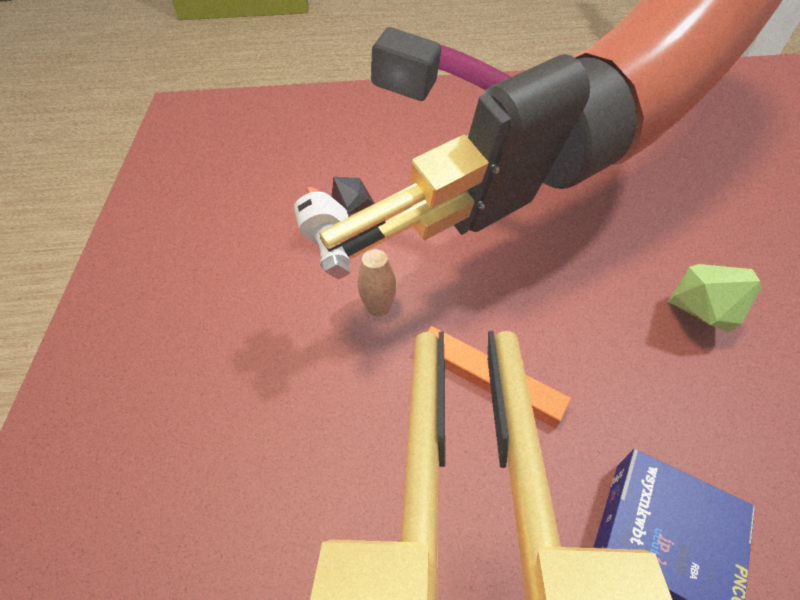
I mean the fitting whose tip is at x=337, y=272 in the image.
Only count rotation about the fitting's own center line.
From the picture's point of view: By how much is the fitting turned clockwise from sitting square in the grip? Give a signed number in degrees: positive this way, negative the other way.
-29
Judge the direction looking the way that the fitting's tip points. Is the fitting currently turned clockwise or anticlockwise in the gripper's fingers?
Clockwise
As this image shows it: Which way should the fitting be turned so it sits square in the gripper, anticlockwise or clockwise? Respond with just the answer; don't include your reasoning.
Clockwise
